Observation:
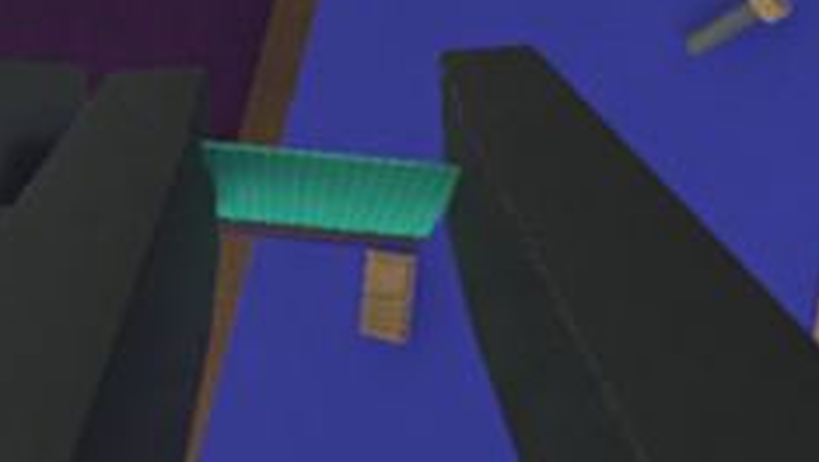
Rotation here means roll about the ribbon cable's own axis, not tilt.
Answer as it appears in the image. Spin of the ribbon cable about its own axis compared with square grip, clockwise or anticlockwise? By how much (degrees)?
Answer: Clockwise, 8.8°
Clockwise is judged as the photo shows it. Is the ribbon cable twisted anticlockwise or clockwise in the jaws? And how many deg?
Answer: Clockwise, 8.8°
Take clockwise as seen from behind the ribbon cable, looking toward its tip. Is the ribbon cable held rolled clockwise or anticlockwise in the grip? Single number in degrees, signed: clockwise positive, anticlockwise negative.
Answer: 8.8
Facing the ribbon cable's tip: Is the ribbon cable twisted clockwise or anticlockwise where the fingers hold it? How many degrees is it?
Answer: Anticlockwise, 8.8°
